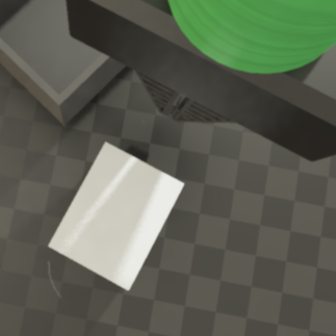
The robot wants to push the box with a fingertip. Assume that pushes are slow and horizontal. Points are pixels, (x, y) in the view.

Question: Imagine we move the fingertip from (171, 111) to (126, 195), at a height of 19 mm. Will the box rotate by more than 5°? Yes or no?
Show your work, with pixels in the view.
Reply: In the view, it goes mostly down.
The center of mass is at (115, 215).
The push's line passes through the center of mass.
Pushing down, through the center of mass, slides it with almost no turn.
Answer: No
